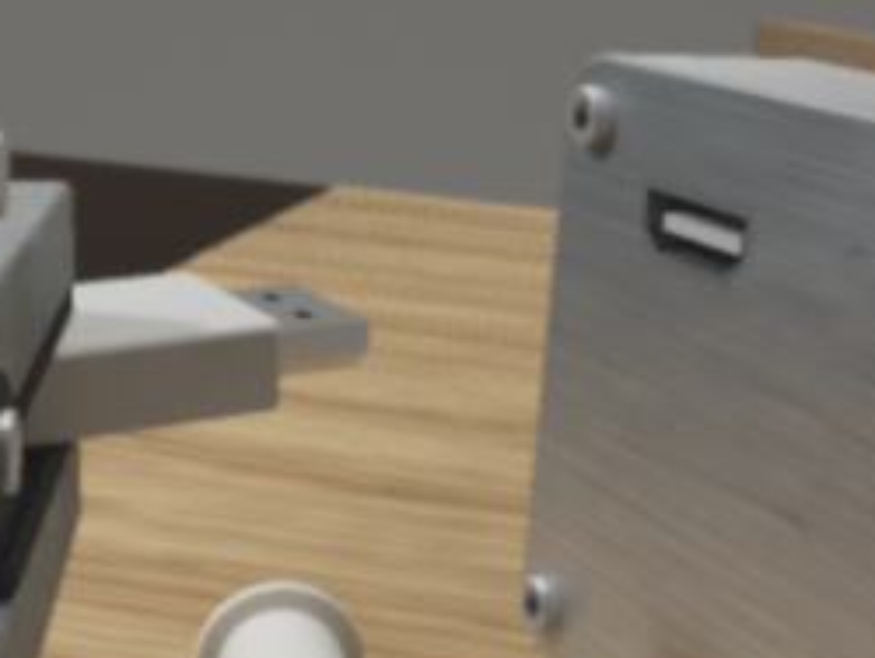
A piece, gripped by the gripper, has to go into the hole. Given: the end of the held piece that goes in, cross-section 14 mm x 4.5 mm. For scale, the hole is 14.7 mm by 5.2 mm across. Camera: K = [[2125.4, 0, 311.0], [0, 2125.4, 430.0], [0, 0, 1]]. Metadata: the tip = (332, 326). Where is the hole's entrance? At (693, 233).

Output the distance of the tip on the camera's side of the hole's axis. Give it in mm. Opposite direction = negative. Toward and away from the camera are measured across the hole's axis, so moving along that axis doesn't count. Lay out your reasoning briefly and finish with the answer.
Tip at (332, 326), hole at (693, 233)
Gap along the axis ≈ 26.5 mm
Pushed straight in, it lands at (603, 317)
Its miss has a component of 90.7 px farther from the camera
Scale that way ≈ 6.33 px/mm
Offset = 90.7 / 6.33 = 14.3 mm
Final answer: -14.3

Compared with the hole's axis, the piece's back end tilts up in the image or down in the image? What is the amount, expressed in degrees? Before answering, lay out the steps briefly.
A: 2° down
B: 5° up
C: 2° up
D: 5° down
Tip at (332, 326)
20 mm back along its center line: (110, 355)
If it were straight, that would be at (106, 333)
The difference has a component of 21.9 px down in the image
At about 12.44 px/mm, that's 21.9 / 12.44 = 1.8 mm
Its back end leans asin(1.8 / 20) = 5° that way, so its tip points up in the image
Final answer: D

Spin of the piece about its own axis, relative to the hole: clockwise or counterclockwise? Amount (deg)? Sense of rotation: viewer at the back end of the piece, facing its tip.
1° clockwise

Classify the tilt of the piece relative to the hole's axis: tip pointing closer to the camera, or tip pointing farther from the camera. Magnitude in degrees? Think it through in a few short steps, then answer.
If it were straight, the piece would be seen about 66° from end-on
It's seen about 64° from end-on
Its back end leans 66 - 64 = 2° closer to the camera, so its tip points farther from the camera
Final answer: 2° farther
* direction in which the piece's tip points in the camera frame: [0.90, -0.14, 0.42]
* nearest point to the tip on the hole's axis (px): (406, 237)
